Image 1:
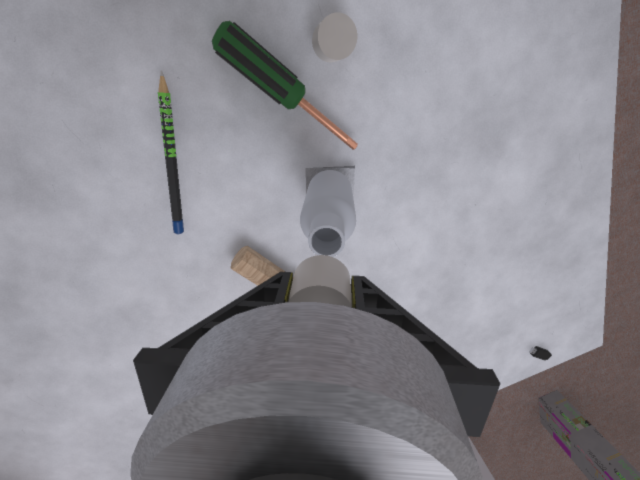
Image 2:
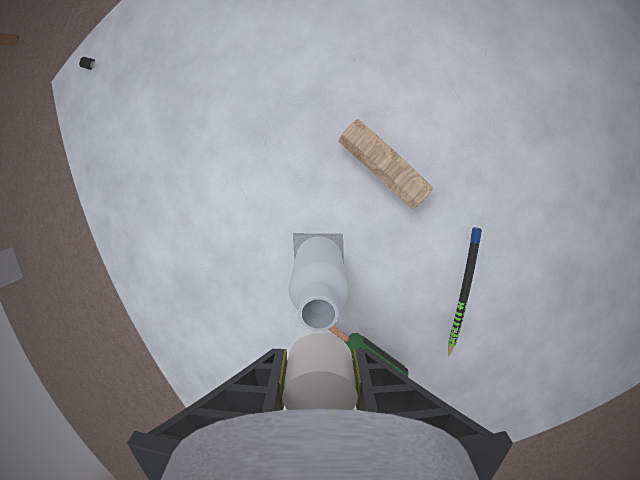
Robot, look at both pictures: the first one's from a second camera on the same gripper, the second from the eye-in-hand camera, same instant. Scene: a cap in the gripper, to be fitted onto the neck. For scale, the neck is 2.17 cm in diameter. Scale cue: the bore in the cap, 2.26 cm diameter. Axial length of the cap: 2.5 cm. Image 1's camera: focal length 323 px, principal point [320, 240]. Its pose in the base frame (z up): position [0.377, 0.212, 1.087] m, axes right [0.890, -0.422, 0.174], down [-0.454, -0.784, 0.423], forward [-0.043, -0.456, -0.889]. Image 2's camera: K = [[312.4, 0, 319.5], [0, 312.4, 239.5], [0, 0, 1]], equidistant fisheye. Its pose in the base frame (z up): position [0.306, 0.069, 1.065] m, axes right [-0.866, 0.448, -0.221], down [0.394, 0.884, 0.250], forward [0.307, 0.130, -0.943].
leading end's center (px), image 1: [322, 279]
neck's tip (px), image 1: [326, 241]
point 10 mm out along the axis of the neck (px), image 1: [325, 249]
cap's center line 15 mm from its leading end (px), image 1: [320, 298]
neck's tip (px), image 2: [318, 314]
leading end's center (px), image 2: [320, 359]
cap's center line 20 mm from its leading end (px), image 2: [320, 390]
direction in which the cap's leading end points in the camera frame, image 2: [0.00, -0.25, 0.97]
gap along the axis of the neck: 40.6 mm
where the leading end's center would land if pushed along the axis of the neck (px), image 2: [320, 314]
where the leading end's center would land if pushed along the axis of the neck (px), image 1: [325, 241]

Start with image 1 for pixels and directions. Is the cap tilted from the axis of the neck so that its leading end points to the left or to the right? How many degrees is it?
0 deg

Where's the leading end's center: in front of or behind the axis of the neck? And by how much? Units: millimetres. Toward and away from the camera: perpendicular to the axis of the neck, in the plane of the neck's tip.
0.0 mm

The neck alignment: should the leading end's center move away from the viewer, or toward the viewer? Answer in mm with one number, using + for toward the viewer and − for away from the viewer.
0.0

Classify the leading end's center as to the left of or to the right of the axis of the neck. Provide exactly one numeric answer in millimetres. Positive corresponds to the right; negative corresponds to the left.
-0.8

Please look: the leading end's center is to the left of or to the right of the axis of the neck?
left
